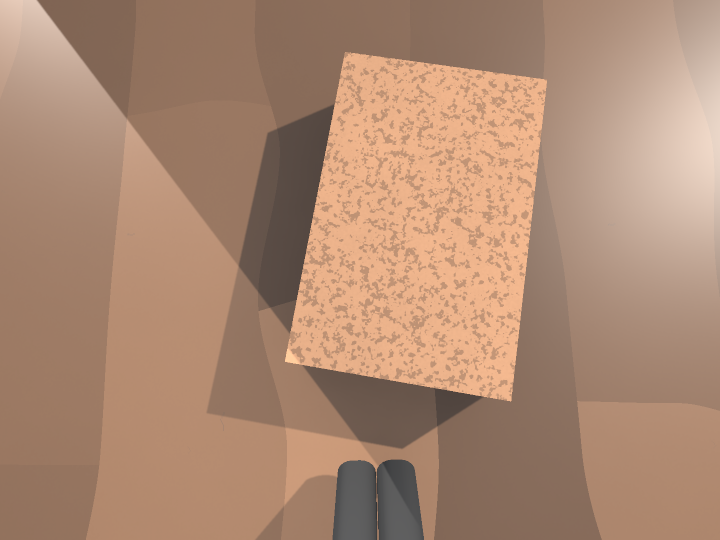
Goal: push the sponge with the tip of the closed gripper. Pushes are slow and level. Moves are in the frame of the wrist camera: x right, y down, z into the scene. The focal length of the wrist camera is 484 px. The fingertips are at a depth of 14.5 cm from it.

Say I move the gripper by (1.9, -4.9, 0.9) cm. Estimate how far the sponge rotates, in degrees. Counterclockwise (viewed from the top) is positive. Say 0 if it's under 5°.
12

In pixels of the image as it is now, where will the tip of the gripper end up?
(436, 302)

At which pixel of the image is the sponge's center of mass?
(417, 226)

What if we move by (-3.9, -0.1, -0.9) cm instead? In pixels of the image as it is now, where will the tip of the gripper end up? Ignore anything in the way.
(239, 478)

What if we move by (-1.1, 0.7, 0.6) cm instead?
(339, 482)

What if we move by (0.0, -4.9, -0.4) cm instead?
(376, 304)
